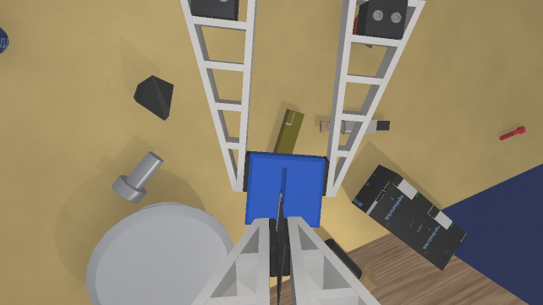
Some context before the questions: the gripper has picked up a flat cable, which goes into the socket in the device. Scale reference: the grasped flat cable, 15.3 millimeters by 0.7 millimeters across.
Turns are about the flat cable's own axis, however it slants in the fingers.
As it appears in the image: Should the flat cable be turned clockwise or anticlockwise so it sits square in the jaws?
anticlockwise
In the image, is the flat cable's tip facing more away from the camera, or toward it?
away
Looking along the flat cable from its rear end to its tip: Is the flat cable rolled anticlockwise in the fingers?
no
